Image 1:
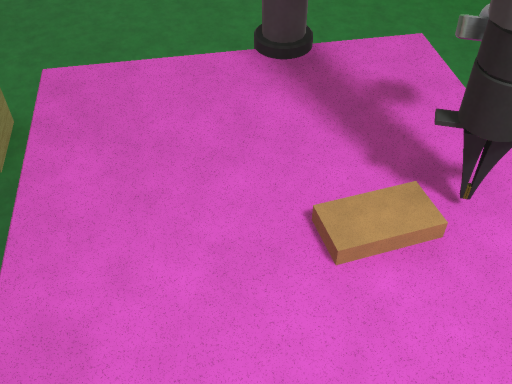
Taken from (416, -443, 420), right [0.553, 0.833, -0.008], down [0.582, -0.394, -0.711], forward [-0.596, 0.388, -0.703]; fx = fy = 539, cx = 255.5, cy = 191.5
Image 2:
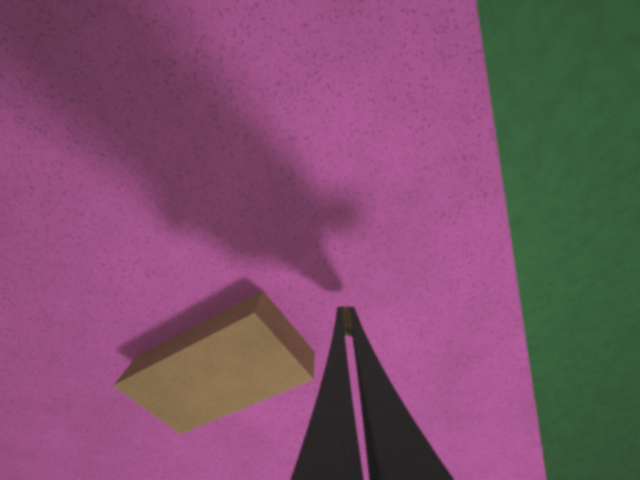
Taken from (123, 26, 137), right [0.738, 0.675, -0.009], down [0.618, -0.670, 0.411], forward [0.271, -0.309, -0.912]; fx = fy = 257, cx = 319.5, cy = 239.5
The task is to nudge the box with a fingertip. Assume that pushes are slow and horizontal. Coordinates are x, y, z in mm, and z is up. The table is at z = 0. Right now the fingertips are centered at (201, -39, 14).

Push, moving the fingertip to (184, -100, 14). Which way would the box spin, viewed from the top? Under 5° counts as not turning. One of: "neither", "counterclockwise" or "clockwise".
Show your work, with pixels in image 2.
The push goes from (345, 310) to (261, 350).
In image 2, it goes mostly left.
The center of mass is at (218, 367). Projected to the push's height, it's at (216, 371).
The push's line passes through the center of mass.
Pushing left, through the center of mass, slides it with almost no turn.
Answer: neither
